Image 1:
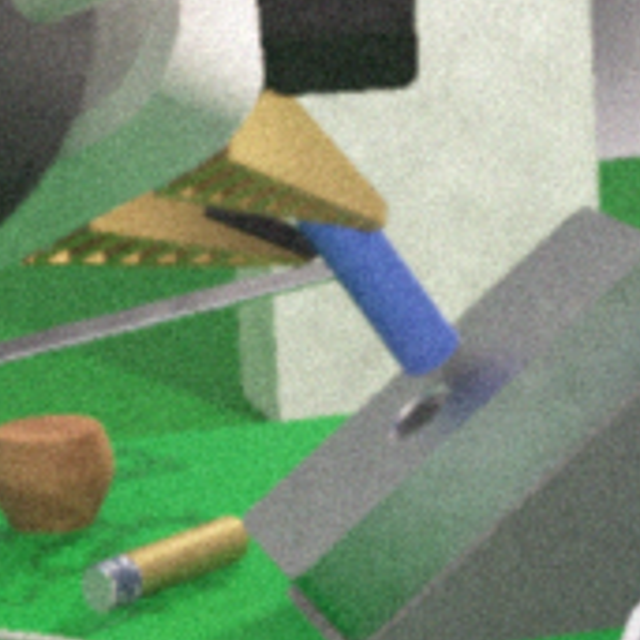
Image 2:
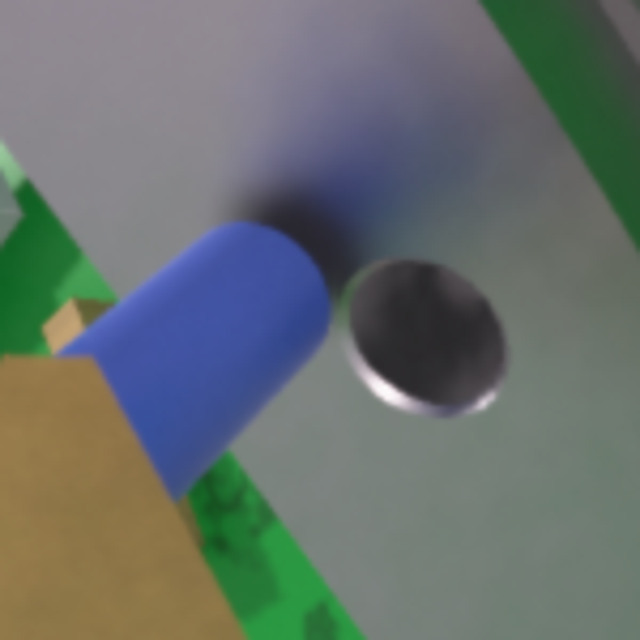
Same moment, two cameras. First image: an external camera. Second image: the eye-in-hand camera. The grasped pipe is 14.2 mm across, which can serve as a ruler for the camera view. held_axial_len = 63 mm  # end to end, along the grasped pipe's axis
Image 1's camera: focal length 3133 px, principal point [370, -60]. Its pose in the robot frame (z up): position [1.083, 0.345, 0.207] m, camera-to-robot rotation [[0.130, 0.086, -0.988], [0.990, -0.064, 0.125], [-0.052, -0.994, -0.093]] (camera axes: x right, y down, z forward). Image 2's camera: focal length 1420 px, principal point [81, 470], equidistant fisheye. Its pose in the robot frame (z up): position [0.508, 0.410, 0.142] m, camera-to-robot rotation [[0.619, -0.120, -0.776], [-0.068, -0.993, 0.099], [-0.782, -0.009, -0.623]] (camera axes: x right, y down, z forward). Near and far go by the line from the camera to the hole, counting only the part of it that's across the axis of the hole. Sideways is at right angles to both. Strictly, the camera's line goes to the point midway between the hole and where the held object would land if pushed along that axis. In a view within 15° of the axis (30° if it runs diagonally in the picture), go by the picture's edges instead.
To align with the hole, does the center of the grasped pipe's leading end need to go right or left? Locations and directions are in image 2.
Right
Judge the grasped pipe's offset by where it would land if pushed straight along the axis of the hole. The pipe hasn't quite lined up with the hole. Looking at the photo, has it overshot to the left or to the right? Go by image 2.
It has overshot to the left.
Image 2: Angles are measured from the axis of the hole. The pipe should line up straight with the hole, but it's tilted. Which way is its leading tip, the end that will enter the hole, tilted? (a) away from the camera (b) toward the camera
a
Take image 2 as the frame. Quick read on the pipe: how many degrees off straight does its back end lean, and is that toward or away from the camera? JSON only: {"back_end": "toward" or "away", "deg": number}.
{"back_end": "toward", "deg": 5}
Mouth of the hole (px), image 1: [418, 412]
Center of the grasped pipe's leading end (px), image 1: [431, 354]
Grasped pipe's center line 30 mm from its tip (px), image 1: [355, 248]
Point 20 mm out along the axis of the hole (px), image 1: [360, 345]
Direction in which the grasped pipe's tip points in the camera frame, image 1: [0.55, 0.79, 0.29]
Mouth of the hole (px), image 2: [421, 339]
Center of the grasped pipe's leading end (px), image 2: [255, 298]
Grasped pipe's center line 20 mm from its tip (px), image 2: [140, 405]
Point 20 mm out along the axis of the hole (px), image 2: [326, 472]
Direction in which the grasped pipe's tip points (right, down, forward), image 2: [0.53, -0.50, 0.69]
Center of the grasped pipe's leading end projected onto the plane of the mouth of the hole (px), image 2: [277, 274]
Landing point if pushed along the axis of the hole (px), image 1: [443, 369]
